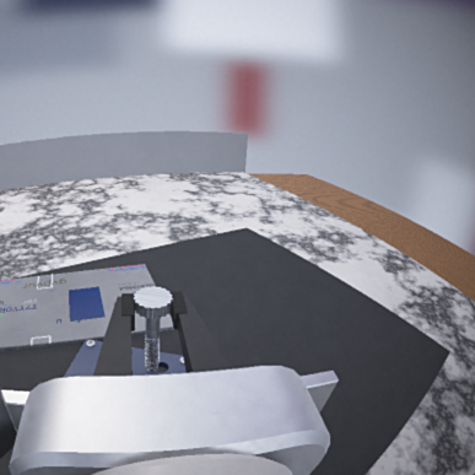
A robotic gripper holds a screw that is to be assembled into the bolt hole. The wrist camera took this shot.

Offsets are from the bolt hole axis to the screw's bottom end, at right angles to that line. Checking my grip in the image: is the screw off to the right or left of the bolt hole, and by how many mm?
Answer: Left, 5.8 mm
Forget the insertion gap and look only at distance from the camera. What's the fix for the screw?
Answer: Move it away from the camera.
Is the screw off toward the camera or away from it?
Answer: toward
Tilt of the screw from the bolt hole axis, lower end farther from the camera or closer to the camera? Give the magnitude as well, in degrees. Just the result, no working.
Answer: 0°
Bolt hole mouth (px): [161, 367]
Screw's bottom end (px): [151, 366]
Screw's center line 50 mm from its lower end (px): [153, 297]
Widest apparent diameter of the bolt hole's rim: 15 px
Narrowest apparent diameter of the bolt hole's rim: 10 px
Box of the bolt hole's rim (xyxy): [154, 361, 168, 372]
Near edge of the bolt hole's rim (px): [161, 372]
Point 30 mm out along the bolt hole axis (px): [163, 329]
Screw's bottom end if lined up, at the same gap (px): [161, 362]
